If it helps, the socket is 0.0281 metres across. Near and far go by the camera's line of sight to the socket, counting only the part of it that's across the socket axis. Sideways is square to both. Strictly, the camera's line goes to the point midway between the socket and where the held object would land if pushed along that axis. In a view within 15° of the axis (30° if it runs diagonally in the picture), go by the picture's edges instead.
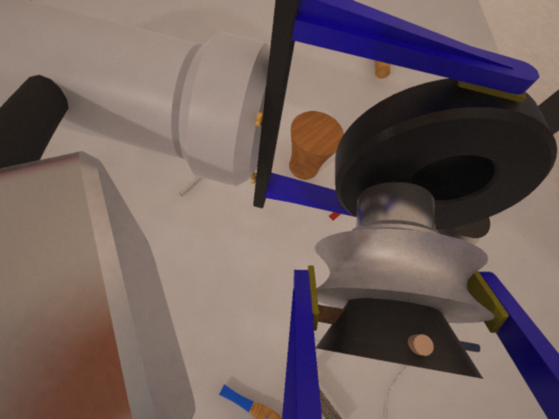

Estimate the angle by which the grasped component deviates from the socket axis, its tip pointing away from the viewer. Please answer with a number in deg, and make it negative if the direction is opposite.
-5
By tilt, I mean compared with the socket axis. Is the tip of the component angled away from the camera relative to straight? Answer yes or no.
no
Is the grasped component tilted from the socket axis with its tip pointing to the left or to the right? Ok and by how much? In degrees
Right, 8°
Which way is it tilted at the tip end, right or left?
right
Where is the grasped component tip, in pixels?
(394, 199)
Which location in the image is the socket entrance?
(451, 182)
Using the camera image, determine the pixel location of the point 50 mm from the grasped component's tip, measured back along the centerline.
(392, 334)
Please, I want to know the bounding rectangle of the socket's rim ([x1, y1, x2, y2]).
[410, 157, 495, 202]
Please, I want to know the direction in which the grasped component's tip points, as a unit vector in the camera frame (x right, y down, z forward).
[0.17, -0.90, 0.40]
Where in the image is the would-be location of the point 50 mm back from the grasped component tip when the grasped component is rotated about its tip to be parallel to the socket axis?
(412, 334)
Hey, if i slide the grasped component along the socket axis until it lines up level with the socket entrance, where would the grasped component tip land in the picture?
(393, 190)
